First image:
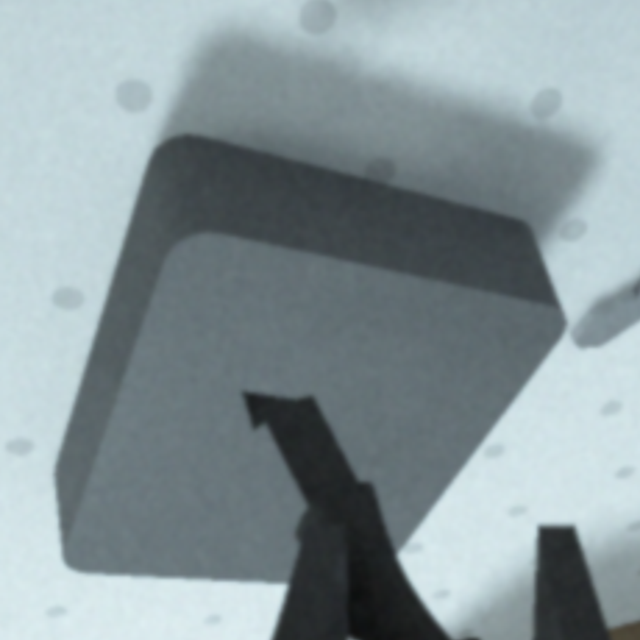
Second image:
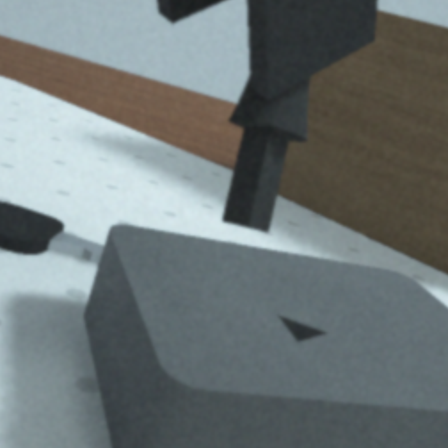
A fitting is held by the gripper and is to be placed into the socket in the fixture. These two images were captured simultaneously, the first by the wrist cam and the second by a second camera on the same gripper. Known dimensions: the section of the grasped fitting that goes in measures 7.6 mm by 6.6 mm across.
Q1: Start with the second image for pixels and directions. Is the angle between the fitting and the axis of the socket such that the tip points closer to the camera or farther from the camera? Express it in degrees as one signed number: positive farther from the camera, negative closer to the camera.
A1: -17
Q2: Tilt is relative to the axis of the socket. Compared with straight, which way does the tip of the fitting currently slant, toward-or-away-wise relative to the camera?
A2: Toward the camera
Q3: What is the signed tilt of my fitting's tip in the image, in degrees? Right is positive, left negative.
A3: 5°
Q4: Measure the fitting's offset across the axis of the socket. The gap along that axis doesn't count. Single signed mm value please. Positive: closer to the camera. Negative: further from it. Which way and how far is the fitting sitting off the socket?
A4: 15
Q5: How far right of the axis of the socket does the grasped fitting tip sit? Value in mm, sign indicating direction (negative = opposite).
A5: -13
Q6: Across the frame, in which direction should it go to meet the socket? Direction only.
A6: right
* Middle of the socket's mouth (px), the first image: (265, 407)
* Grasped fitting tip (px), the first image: (281, 411)
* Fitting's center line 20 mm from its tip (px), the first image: (352, 547)
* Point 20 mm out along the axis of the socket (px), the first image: (289, 518)
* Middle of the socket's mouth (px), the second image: (300, 329)
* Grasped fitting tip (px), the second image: (246, 227)
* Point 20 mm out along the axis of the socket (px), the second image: (334, 216)
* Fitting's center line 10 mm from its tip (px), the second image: (261, 162)
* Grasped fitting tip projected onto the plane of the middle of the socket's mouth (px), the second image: (212, 340)
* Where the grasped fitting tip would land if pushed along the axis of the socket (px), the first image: (258, 306)
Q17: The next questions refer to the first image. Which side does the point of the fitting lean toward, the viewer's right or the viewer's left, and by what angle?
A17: The viewer's left, 14°
